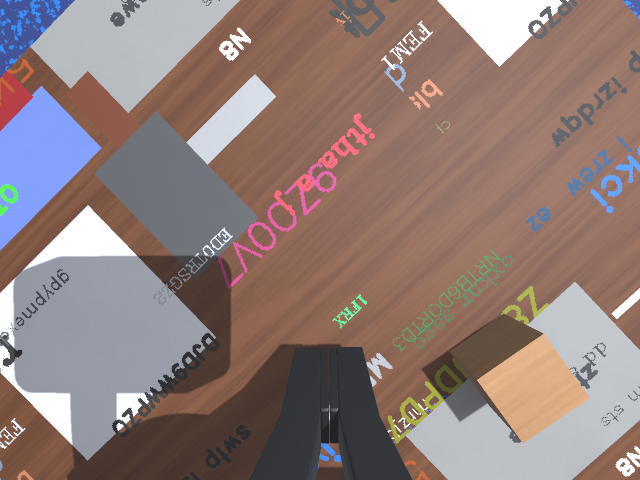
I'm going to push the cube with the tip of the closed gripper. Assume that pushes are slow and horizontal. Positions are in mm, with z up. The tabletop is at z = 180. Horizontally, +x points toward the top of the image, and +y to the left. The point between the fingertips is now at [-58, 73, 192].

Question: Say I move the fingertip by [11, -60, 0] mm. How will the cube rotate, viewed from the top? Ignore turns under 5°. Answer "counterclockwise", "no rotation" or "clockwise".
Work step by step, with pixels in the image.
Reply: The push goes from [328, 363] to [508, 332].
In the image, it goes mostly right.
The center of mass is at [512, 372].
The push's line passes above the center of mass.
Pushing right, above the center of mass, turns it clockwise.
Answer: clockwise

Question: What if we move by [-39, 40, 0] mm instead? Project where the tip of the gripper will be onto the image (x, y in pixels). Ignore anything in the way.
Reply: [212, 472]

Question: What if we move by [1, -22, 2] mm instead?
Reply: [394, 363]

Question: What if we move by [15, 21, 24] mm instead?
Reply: [252, 341]

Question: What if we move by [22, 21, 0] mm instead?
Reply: [266, 299]
